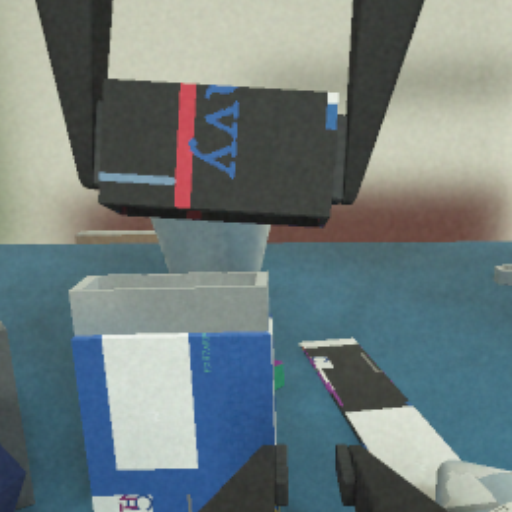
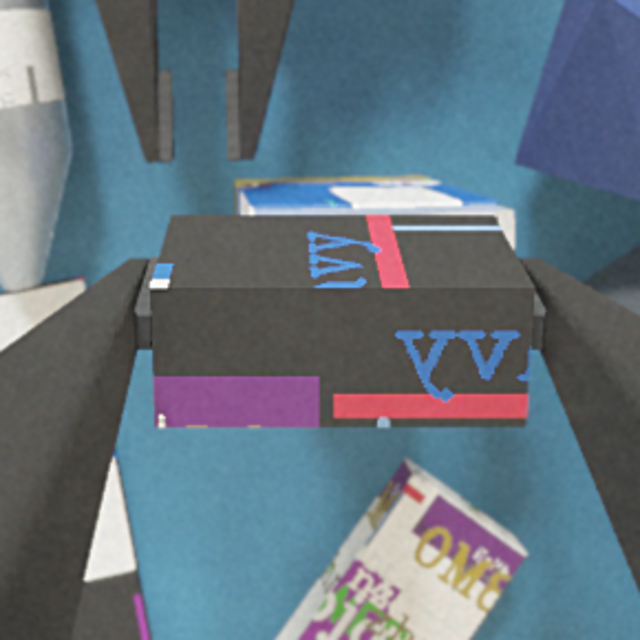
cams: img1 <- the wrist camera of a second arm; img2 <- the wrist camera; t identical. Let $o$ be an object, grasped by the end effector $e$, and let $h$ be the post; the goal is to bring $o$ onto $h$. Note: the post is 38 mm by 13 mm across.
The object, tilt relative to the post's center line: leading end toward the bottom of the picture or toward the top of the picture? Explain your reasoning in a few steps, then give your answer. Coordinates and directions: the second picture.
Leading end at (331, 275)
20 mm back along its center line: (340, 348)
If it were straight, that would be at (355, 304)
The difference has a component of 45.7 px toward the bottom of the picture
At about 8.83 px/mm, that's 45.7 / 8.83 = 5.2 mm
Its tail end leans asin(5.2 / 20) = 15° that way, so its leading end points toward the top of the picture
Final answer: Up
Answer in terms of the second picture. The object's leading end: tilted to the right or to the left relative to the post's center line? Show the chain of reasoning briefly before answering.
Leading end at (331, 275)
20 mm back along its center line: (340, 348)
If it were straight, that would be at (355, 304)
The difference has a component of 14.3 px to the left
At about 8.7 px/mm, that's 14.3 / 8.7 = 1.6 mm
Its tail end leans asin(1.6 / 20) = 5° that way, so its leading end points to the right
Final answer: Right
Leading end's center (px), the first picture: (218, 216)
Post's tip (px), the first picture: (172, 280)
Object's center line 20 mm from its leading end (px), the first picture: (224, 112)
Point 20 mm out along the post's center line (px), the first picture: (164, 178)
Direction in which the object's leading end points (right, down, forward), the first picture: [-0.06, 1.00, 0.06]
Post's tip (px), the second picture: (387, 257)
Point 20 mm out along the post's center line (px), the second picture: (417, 281)
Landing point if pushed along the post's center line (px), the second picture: (320, 261)
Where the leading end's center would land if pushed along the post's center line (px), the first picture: (222, 279)
